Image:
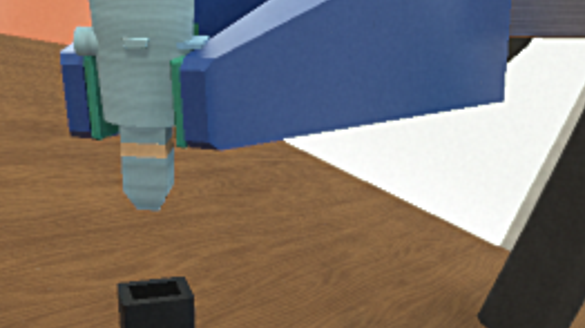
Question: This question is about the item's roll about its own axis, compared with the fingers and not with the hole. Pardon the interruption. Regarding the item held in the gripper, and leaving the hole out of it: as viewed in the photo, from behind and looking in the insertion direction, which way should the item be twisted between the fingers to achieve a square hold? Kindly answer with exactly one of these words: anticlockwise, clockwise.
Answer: clockwise
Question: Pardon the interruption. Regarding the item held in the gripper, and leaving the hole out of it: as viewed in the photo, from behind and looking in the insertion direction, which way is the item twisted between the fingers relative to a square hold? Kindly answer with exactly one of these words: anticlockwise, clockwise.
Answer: anticlockwise
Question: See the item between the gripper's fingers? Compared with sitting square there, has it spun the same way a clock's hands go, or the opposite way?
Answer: It has spun the opposite way to a clock's hands, by 18°.
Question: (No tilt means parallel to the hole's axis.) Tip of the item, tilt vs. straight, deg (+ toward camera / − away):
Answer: -5°
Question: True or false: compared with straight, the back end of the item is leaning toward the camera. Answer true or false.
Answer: true
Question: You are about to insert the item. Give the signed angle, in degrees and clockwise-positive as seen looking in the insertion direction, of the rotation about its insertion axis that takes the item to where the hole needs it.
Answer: -23°
